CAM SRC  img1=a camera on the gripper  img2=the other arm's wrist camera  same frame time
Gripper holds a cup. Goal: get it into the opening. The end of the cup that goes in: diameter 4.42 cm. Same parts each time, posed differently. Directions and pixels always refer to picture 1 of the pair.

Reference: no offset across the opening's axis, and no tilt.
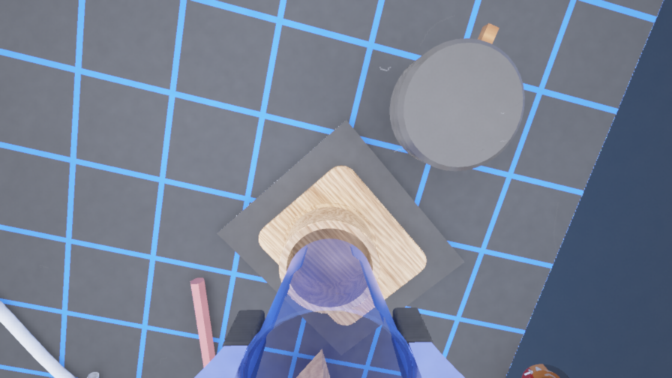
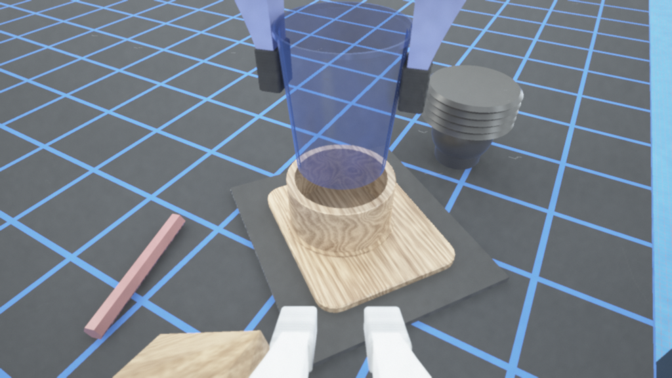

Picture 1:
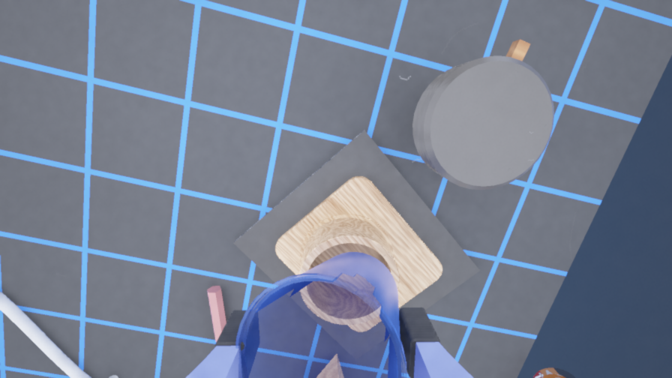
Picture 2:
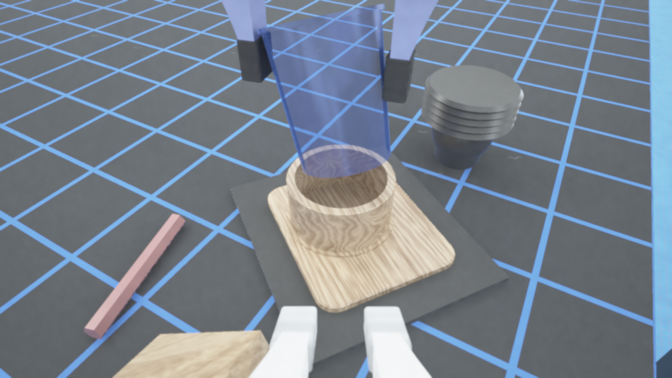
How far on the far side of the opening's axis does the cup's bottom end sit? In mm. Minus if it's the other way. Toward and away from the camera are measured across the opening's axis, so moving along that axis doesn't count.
+0.4
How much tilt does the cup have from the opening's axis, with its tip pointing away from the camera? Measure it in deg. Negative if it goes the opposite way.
+17

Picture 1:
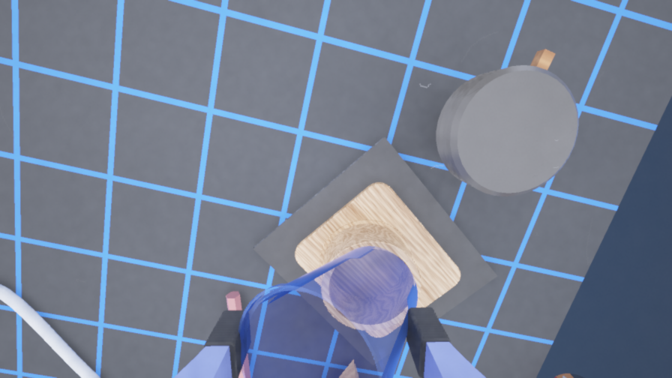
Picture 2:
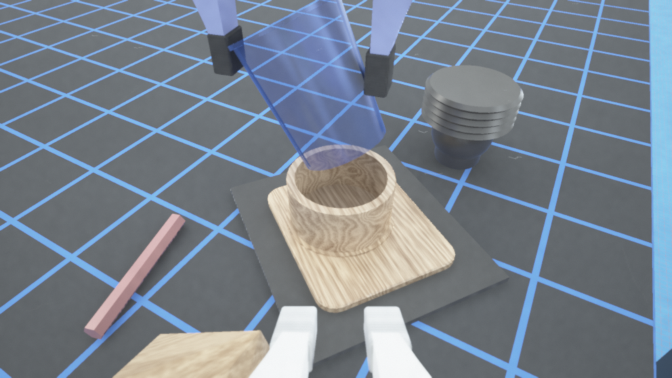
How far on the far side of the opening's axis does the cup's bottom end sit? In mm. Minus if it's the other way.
-7.9
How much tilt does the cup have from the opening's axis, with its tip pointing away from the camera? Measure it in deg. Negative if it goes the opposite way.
+14

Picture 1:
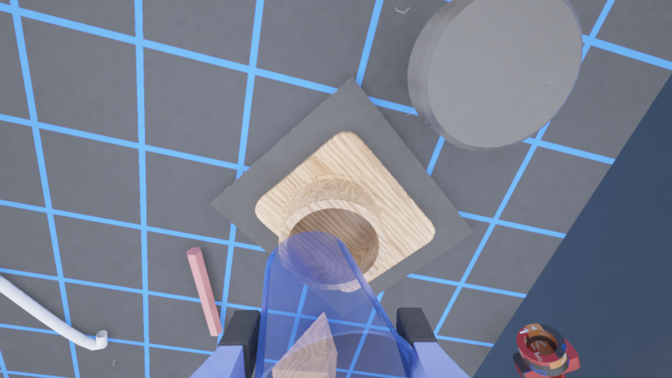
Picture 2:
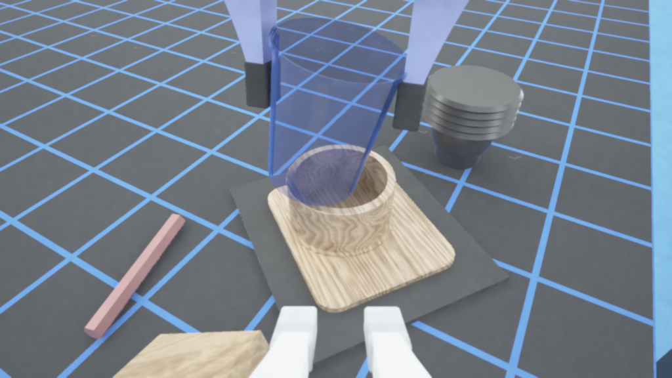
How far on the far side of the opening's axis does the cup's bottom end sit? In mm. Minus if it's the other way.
+9.1
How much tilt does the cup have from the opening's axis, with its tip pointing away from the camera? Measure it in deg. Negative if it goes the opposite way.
+3

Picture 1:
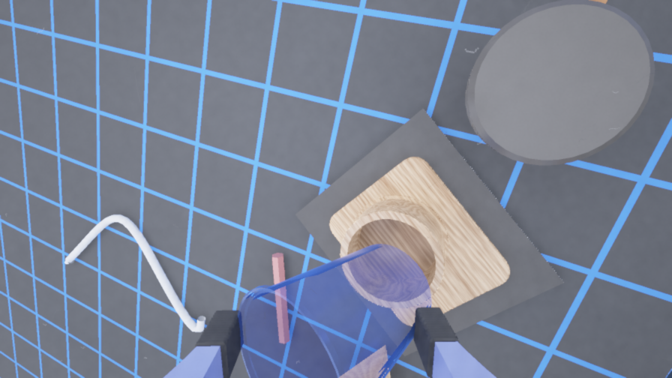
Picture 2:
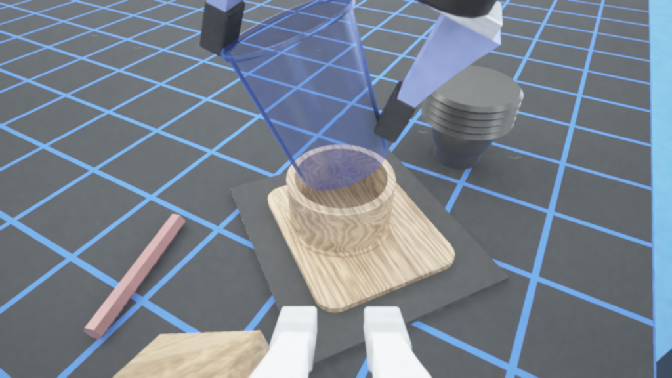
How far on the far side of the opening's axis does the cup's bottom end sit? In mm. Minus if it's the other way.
+5.2
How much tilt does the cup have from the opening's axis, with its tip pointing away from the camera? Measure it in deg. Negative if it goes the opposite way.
-6

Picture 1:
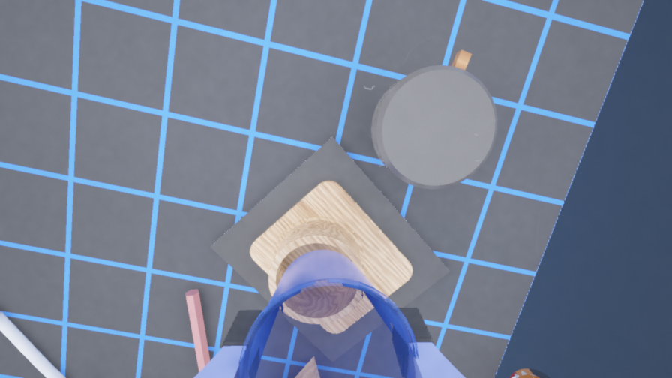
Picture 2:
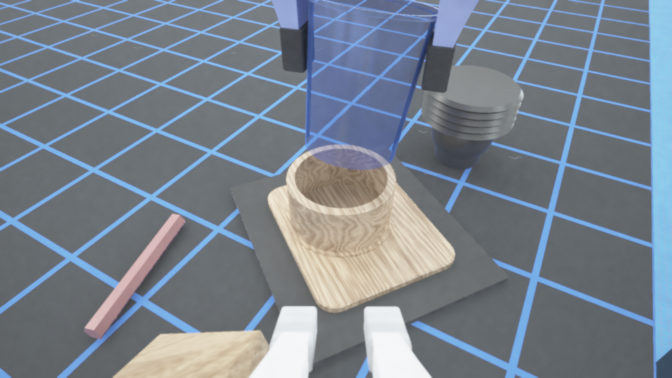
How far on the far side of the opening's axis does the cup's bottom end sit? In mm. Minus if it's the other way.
-3.8
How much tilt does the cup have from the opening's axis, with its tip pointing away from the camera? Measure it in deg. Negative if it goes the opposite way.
+11
